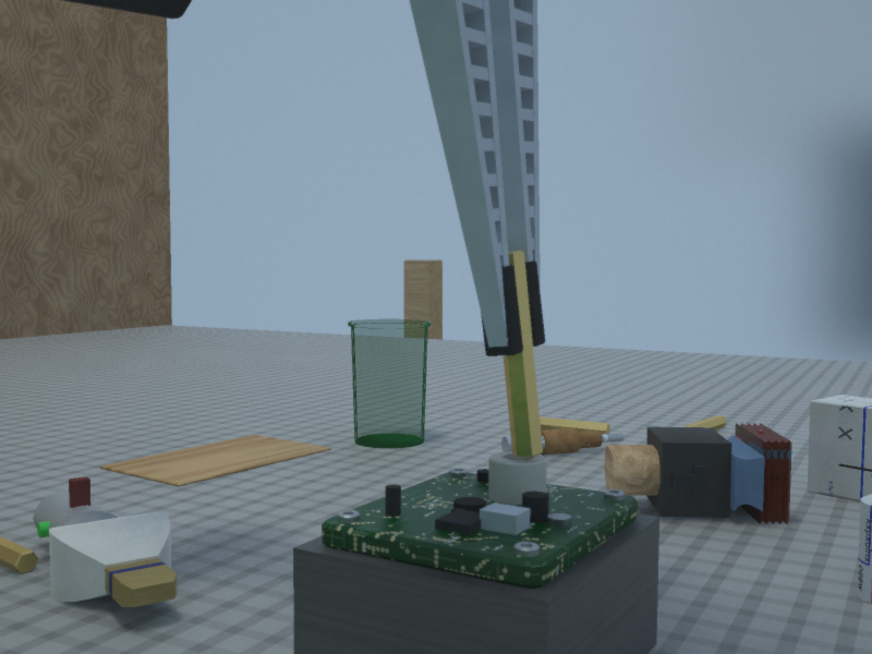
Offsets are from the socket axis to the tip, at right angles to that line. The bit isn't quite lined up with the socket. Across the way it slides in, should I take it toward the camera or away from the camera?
away
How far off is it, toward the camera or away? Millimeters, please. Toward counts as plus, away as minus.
+3.8 mm
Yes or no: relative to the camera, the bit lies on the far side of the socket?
No
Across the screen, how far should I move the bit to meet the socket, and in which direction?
2.4 mm to the left
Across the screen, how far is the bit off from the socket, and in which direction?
2.4 mm to the right
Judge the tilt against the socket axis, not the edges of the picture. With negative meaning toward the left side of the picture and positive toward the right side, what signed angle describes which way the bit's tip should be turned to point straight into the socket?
-6°
